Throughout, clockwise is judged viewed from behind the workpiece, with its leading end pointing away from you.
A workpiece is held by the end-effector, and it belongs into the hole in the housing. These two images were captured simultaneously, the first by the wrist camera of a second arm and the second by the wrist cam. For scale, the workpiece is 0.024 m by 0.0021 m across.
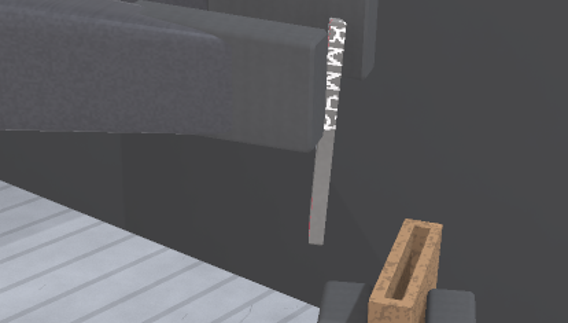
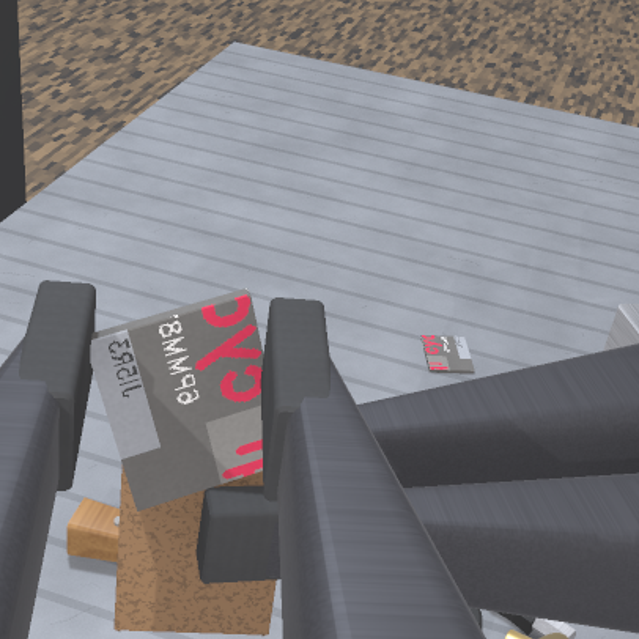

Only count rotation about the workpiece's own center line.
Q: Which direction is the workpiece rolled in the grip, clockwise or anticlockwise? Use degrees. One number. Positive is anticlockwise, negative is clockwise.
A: 14
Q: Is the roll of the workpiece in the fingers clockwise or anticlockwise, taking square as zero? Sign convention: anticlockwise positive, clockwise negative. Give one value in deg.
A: 14
